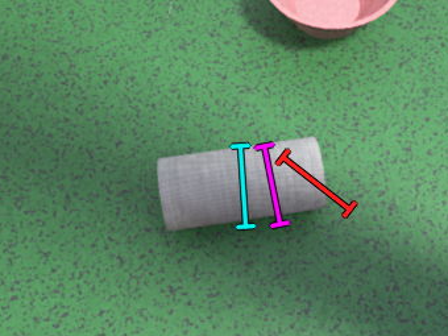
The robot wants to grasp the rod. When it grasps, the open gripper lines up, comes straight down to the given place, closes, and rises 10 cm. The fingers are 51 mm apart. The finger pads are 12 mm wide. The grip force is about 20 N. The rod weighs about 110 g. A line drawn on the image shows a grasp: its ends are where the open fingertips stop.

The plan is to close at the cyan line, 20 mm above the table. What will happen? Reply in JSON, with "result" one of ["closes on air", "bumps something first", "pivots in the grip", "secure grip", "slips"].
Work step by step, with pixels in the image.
Open fingertips: [240, 145] and [245, 226]
Way in: clear.
The fingers overlap it by 21 mm from their tips.
Width at the pads: 42 mm
Once gripped, the pads press on it head-on.
Weight: about 110 g
Center of mass: [241, 183], 0 mm horizontally from the middle of where it's gripped
The pads can hold that.
Answer: {"result": "secure grip"}
